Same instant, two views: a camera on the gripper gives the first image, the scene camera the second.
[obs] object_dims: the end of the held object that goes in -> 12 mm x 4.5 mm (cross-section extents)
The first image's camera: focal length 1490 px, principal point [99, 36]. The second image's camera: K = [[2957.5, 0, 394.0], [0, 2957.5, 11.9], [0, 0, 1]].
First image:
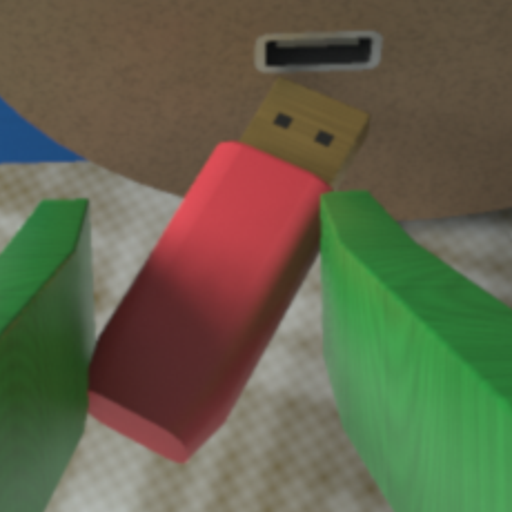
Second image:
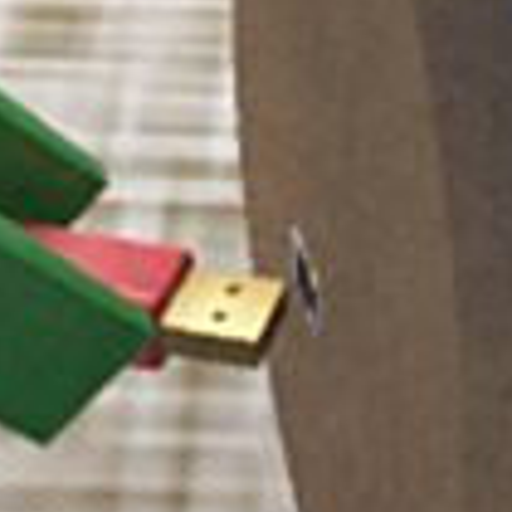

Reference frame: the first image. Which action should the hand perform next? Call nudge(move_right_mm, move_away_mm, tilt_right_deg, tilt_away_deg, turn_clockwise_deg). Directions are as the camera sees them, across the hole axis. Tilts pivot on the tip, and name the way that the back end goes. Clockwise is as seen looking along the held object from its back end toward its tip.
nudge(-0.1, -5.1, 30, 1, 0)
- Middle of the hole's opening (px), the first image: [318, 51]
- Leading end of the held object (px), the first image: [324, 104]
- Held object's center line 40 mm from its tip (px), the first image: [160, 380]
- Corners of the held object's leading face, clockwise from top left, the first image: [279, 74], [371, 113], [369, 134], [278, 95]
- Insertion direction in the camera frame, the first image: [0.01, -0.78, 0.63]
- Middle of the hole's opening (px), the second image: [306, 283]
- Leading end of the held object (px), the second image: [273, 325]
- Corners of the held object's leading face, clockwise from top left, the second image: [288, 280], [289, 311], [258, 371], [256, 340]
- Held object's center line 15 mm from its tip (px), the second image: [152, 306]
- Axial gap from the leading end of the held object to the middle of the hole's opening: 4 mm
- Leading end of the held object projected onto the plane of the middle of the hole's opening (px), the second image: [307, 321]
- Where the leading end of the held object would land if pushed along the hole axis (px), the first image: [321, 77]
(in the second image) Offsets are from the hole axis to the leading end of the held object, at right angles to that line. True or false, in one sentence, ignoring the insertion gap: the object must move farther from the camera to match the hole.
False, it must not move farther from the camera.
